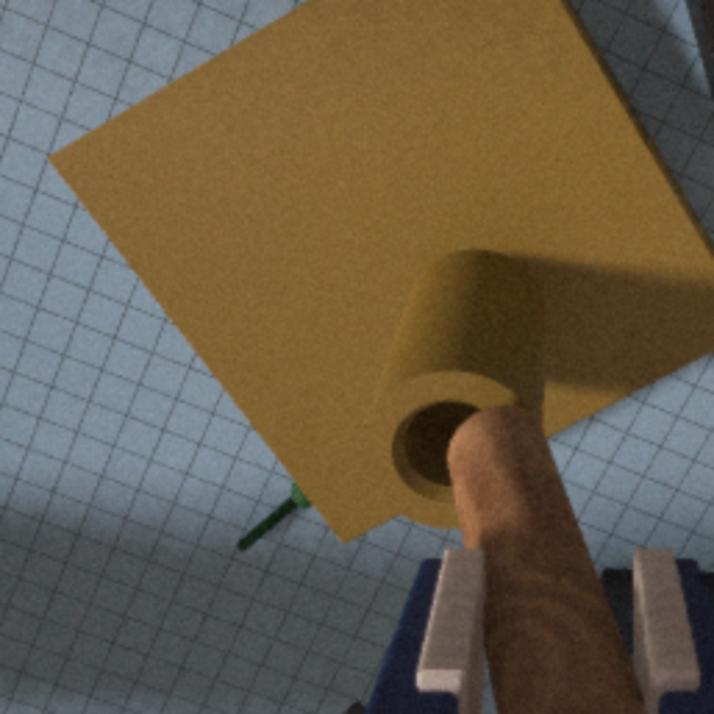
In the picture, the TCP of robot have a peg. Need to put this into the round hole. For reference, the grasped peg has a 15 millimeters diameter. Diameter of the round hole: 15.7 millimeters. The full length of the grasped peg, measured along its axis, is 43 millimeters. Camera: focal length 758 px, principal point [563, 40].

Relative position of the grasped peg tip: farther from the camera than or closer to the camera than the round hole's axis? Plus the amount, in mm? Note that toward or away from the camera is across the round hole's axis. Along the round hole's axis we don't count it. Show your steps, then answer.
Tip at [496, 448], round hole at [451, 452]
Gap along the axis ≈ 3.5 mm
Pushed straight in, it lands at [498, 432]
Its miss has a component of 24.9 px closer to the camera
Scale that way ≈ 5.53 px/mm
Offset = 24.9 / 5.53 = 4.5 mm
Answer: closer, 4.5 mm

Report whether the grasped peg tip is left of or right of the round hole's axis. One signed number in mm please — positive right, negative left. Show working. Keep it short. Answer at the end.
Tip at [496, 448], round hole at [451, 452]
Gap along the axis ≈ 3.5 mm
Pushed straight in, it lands at [498, 432]
Its miss has a component of 43.4 px right
Scale that way ≈ 6.34 px/mm
Offset = 43.4 / 6.34 = 6.8 mm
Answer: 6.8

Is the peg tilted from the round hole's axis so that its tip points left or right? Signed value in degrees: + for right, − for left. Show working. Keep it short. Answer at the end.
Tip at [496, 448]
30 mm back along its center line: [549, 631]
If it were straight, that would be at [477, 639]
The difference has a component of 70.5 px right
At about 8.67 px/mm, that's 70.5 / 8.67 = 8.1 mm
Its rear end leans asin(8.1 / 30) = 16° that way, so its tip points left
Answer: -16
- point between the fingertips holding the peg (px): [559, 614]
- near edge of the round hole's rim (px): [457, 408]
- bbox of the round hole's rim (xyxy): [402, 408, 501, 494]
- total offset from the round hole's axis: 8.2 mm
